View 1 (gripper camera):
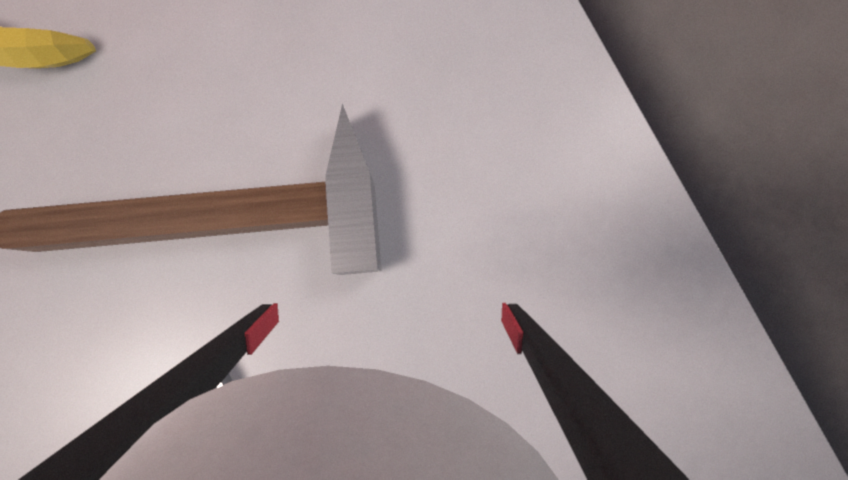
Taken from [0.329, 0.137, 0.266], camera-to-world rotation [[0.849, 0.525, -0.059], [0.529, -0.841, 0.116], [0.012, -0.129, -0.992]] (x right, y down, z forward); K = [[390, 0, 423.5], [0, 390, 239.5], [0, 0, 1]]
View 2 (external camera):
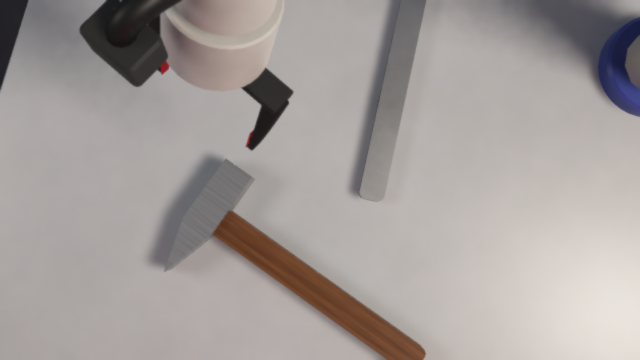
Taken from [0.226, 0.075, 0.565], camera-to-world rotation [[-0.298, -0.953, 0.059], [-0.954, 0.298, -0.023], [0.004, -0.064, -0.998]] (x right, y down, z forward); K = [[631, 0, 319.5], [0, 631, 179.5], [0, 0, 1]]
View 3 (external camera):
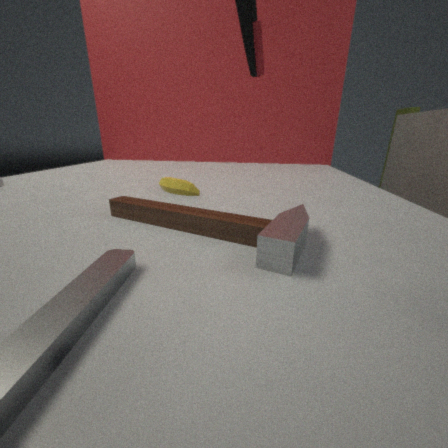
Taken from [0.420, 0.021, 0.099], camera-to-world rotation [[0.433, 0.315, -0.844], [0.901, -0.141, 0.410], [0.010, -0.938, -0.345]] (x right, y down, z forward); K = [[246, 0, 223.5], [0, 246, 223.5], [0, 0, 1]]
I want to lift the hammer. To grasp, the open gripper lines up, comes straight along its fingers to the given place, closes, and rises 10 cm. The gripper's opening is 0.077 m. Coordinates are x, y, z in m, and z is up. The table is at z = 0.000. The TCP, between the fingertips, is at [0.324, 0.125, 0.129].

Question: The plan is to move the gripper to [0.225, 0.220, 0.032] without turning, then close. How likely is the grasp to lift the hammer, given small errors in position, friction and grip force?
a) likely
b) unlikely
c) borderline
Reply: b

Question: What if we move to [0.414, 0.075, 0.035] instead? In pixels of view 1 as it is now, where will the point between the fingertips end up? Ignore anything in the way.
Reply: [490, 469]
